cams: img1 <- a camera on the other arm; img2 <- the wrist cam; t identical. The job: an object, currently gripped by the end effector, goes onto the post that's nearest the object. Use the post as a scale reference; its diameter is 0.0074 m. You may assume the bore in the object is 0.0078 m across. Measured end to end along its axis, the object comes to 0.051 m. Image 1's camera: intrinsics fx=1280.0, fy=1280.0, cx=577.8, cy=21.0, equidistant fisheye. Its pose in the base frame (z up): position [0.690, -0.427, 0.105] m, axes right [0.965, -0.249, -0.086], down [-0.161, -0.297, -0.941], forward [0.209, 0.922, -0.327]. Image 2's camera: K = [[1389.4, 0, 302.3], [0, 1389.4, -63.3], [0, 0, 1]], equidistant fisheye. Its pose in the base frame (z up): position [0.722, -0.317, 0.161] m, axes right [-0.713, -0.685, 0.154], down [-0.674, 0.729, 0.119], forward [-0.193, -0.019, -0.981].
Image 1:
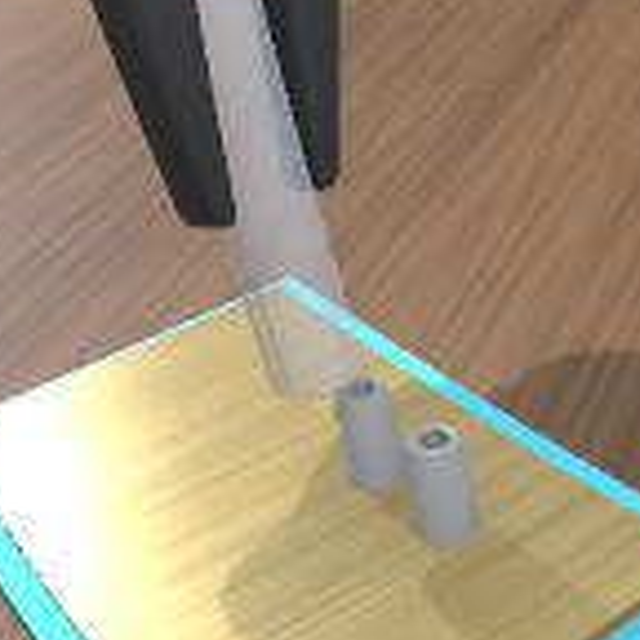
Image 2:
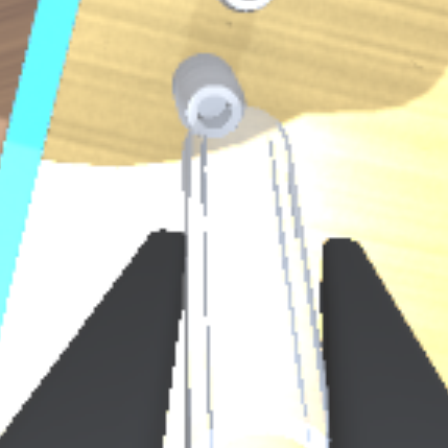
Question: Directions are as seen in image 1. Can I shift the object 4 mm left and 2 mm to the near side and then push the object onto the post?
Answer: No. That move goes the wrong way. Tilt the object's back end 5° right and 12° to the near side, pivoting on its leading end. Shift the object 4 mm right and 2 mm to the near side. Then push it straight on.
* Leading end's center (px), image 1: (320,379)
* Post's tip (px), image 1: (360,389)
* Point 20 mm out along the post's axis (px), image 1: (331,241)
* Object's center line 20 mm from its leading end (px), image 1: (270,222)
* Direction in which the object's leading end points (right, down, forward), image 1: [0.23, 0.96, 0.15]
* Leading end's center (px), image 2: (236,152)
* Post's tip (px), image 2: (214,111)
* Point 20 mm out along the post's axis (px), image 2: (234,164)
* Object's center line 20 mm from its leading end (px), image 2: (244,254)
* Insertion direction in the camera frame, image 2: [-0.15, -0.12, 0.98]
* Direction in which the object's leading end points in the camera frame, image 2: [-0.08, -0.33, 0.94]
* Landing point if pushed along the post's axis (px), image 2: (235,148)
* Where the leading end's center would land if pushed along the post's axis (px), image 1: (322,389)
